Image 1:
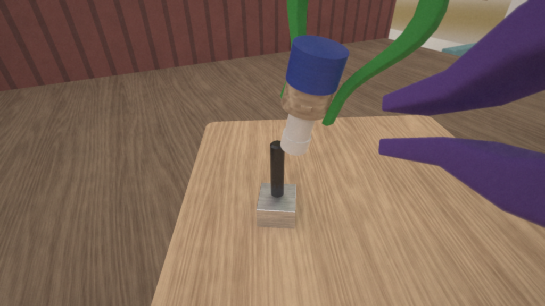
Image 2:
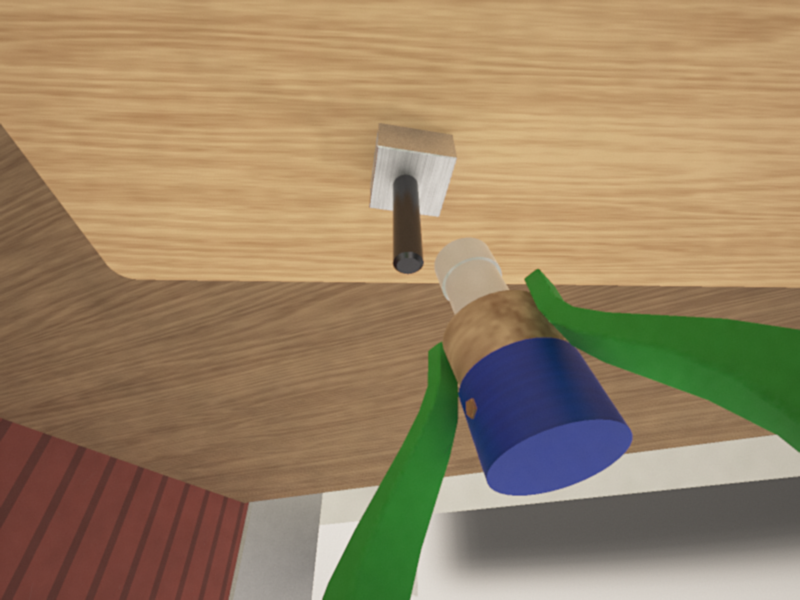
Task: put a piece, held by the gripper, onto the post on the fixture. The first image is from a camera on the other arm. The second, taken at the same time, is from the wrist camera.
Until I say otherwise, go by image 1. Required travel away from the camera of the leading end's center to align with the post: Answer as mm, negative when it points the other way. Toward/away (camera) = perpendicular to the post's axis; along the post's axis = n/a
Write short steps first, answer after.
Image 1: leading end at (293, 146), post at (277, 143)
Image 2: leading end at (462, 261), post at (408, 266)
Let g be the gap along the axis, d the offset away from image 1's camera, and s the offset to the right in image 1
s ≈ 12.5 mm
In image 1 it looks -2.2 mm out along the axis: 0.85 g + 0.53 d - 0.02 s = -2.2
In image 2 it looks 18.6 mm across the axis (right is positive): -0.98 d + 0.17 s = 18.6
Solving: g = 8.2 mm, d = -16.8 mm
=> 16.8
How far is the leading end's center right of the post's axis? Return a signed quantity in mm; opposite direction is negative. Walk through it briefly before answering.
Leading end at (293, 146), post at (277, 143)
Gap along the axis ≈ 8.1 mm
Pushed straight on, it lands at (293, 155)
Its miss has a component of 16.5 px right
Scale that way ≈ 1.32 px/mm
Offset = 16.5 / 1.32 = 12.5 mm
=> 12.5
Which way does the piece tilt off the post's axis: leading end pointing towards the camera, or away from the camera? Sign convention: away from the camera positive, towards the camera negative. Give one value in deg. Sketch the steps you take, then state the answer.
Leading end at (293, 146)
50 mm back along its center line: (311, 83)
If it were straight, that would be at (296, 77)
The difference has a component of 3.7 px towards the camera
At about 0.57 px/mm, that's 3.7 / 0.57 = 6.5 mm
Its back end leans asin(6.5 / 50) = 7° that way, so its leading end points away from the camera
=> 7
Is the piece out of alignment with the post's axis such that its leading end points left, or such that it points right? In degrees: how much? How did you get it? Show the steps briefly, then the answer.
Leading end at (293, 146)
50 mm back along its center line: (311, 83)
If it were straight, that would be at (296, 77)
The difference has a component of 13.9 px right
At about 1.66 px/mm, that's 13.9 / 1.66 = 8.4 mm
Its back end leans asin(8.4 / 50) = 10° that way, so its leading end points left
=> left, 10°
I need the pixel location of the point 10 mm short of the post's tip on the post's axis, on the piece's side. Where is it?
(277, 132)
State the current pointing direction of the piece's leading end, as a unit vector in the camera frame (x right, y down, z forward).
[-0.16, 0.74, 0.66]
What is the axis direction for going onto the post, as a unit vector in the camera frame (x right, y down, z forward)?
[0.01, 0.83, 0.56]
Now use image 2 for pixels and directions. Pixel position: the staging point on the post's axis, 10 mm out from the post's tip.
(409, 285)
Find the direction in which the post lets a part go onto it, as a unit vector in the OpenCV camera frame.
[-0.01, -0.77, 0.64]
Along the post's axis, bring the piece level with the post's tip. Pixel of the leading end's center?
(459, 245)
